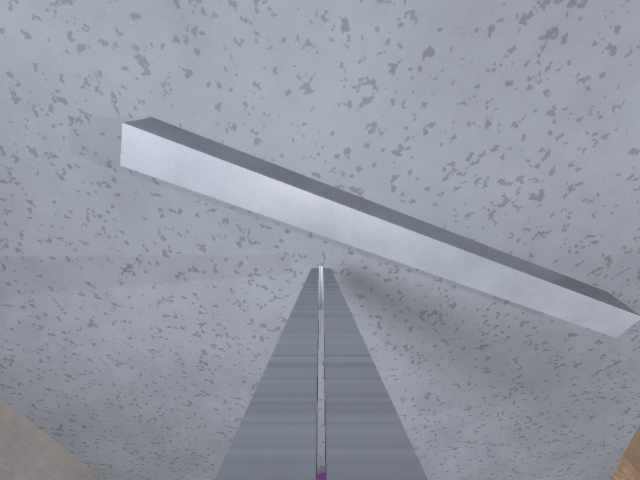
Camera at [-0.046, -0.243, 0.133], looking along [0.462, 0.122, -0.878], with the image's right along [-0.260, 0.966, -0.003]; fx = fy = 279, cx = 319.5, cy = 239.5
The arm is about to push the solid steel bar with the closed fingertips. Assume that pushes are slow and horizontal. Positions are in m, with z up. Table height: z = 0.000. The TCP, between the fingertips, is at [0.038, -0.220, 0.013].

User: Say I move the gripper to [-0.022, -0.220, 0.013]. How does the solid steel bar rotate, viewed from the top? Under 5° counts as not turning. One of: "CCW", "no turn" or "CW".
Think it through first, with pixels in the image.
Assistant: The push goes from [321, 276] to [356, 165].
In the image, it goes mostly up.
The center of mass is at [412, 241].
The push's line passes left of the center of mass.
Pushing up, left of the center of mass, turns it clockwise.
Answer: CW
